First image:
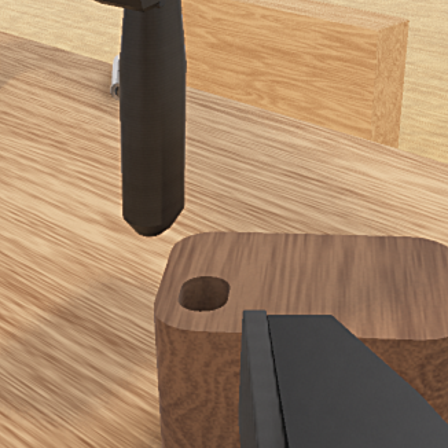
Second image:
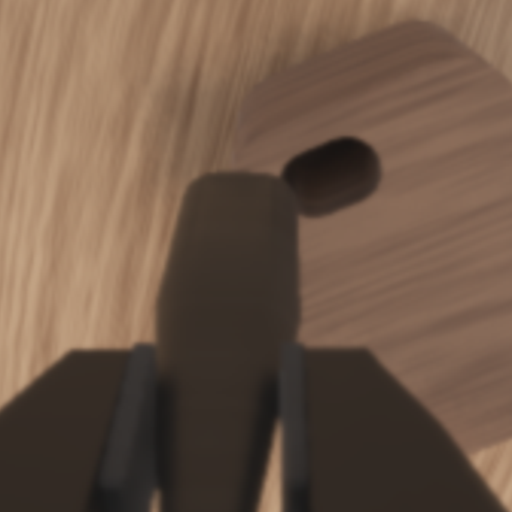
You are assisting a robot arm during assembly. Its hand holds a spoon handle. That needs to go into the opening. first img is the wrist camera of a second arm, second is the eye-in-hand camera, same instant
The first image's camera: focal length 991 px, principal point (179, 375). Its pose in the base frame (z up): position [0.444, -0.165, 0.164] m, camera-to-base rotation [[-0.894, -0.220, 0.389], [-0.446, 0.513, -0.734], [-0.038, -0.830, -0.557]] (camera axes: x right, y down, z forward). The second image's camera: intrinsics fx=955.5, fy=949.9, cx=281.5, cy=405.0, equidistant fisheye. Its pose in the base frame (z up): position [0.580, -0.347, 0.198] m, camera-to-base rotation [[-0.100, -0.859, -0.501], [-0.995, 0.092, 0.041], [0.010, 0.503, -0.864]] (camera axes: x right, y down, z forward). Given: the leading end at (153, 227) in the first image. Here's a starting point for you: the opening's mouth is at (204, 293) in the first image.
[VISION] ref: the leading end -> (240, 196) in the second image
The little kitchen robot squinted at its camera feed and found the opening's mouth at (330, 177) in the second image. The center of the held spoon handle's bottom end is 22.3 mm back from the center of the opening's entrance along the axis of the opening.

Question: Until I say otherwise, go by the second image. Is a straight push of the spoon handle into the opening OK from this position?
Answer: No. Swing the spoon handle's tail end 4° toward the camera, pivoting on its leading end. Turn it 25° counterclockwise, as seen from its tail end. Move the spoon handle 13.6 mm right and 4.7 mm away from the camera. Then guide it straight in.
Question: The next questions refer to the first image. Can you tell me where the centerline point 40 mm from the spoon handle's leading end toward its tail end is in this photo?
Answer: (152, 43)
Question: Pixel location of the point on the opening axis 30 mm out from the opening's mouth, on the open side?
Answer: (201, 174)
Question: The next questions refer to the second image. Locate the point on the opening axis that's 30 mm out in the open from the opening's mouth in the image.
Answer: (343, 241)
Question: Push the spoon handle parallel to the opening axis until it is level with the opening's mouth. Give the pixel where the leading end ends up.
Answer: (244, 155)
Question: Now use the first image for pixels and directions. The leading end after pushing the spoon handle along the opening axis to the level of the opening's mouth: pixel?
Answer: (158, 315)
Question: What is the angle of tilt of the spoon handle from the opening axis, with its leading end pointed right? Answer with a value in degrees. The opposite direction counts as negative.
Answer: -3
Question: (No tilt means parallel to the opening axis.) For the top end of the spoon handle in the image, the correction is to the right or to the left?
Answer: left
